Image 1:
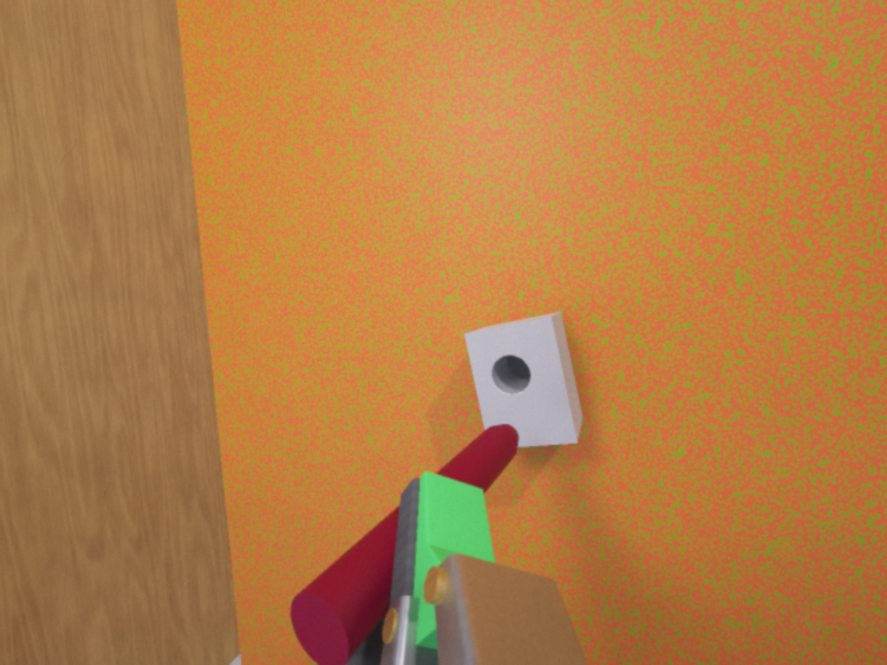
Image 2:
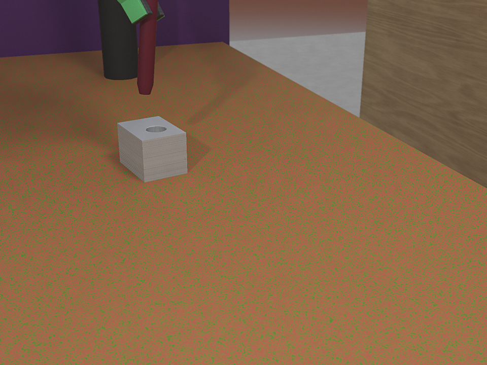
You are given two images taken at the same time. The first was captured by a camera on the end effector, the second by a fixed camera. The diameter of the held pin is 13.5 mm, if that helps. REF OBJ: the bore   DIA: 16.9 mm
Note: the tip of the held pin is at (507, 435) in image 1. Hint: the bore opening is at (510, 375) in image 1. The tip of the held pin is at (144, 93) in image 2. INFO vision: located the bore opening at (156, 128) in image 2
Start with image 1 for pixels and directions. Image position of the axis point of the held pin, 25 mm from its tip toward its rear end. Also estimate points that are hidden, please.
(480, 463)

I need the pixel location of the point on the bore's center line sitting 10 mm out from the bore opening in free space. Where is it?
(505, 380)

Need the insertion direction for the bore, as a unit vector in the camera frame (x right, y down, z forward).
[0.38, -0.11, 0.92]

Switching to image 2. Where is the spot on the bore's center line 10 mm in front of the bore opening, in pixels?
(155, 117)

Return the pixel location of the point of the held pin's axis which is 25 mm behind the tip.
(146, 63)

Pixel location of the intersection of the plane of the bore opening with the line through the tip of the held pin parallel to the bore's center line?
(146, 123)

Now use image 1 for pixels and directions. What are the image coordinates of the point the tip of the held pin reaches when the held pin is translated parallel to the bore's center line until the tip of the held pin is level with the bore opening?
(521, 415)

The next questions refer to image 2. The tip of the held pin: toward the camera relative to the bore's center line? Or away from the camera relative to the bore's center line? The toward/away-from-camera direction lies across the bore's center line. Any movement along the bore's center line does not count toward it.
Away

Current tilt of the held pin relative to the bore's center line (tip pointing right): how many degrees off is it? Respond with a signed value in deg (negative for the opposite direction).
-6

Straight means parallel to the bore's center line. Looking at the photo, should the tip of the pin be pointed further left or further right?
It should be pointed further right.

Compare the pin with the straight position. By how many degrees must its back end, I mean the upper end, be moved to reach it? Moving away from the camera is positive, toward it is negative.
-3°

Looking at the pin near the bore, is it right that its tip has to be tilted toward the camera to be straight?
No

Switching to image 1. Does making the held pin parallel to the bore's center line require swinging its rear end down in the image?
No

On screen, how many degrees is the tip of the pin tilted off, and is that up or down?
2°, up
